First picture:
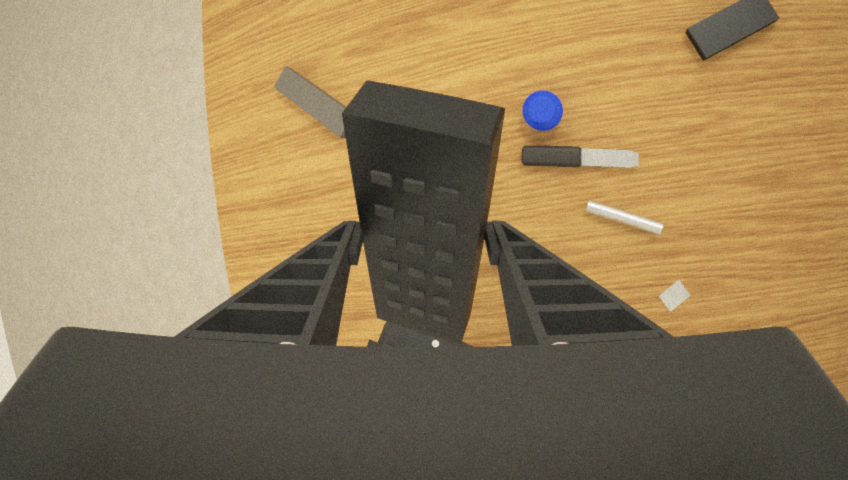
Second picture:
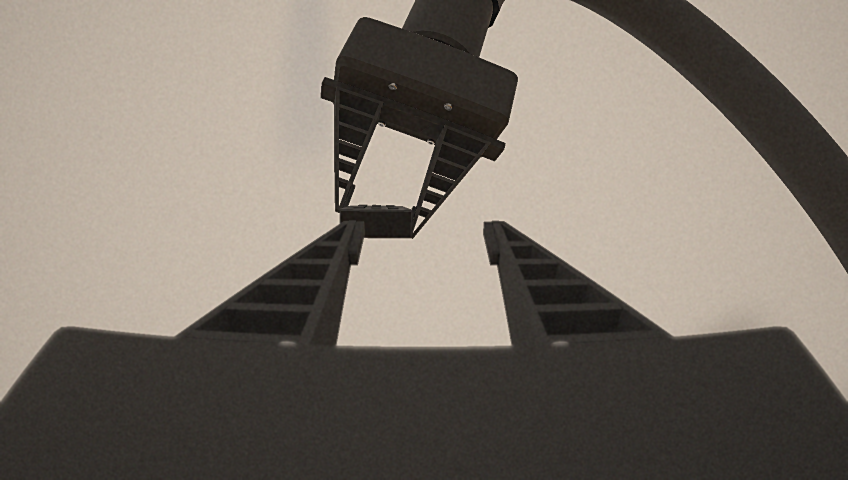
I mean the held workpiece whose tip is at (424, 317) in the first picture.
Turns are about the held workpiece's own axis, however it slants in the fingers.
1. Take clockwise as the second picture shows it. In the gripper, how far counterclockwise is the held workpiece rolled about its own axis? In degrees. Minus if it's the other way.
19

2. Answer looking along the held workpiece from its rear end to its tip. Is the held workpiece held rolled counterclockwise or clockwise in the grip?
Clockwise

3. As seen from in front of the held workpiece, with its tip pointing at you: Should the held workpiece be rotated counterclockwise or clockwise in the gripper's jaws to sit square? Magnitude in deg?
Clockwise, 19°

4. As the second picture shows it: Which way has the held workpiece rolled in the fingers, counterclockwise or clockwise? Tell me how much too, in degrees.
Counterclockwise, 19°

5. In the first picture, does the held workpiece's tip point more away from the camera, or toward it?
Away
